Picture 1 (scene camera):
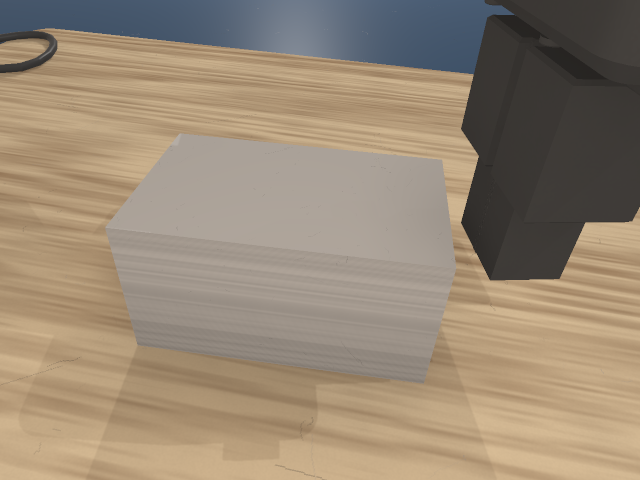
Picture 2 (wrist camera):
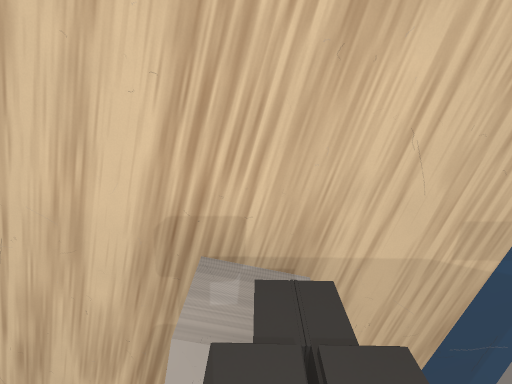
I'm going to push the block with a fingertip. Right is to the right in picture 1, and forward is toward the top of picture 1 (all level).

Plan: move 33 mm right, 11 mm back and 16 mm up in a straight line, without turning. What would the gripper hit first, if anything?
Nothing
